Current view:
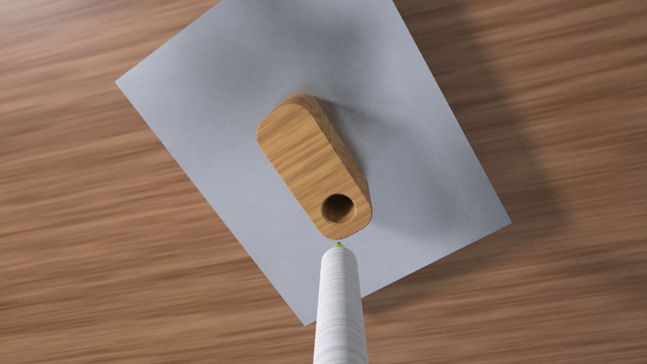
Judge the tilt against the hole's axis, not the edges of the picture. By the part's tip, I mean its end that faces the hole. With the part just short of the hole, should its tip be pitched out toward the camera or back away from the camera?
Out toward the camera
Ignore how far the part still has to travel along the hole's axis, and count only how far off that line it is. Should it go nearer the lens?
Yes
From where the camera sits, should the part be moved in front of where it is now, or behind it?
in front
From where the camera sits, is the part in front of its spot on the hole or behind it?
behind
